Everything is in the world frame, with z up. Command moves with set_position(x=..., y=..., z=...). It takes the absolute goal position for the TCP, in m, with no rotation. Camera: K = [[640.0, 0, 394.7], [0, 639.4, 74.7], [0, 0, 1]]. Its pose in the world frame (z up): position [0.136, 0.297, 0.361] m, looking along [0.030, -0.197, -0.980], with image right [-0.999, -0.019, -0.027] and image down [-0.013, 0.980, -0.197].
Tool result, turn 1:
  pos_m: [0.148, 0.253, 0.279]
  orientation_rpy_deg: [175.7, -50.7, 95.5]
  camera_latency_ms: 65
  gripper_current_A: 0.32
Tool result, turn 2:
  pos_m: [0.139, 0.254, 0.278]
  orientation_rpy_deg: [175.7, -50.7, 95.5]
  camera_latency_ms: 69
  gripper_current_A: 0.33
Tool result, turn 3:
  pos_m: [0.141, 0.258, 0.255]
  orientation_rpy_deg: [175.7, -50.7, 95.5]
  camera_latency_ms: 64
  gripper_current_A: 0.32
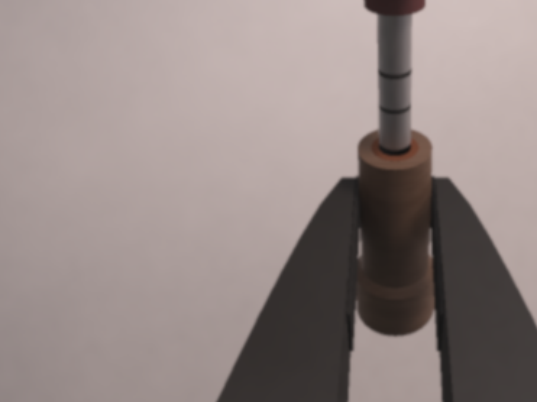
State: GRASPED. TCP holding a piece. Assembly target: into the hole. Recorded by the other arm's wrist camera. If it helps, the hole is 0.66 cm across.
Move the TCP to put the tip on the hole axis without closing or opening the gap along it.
set_position(x=0.141, y=0.258, z=0.255)
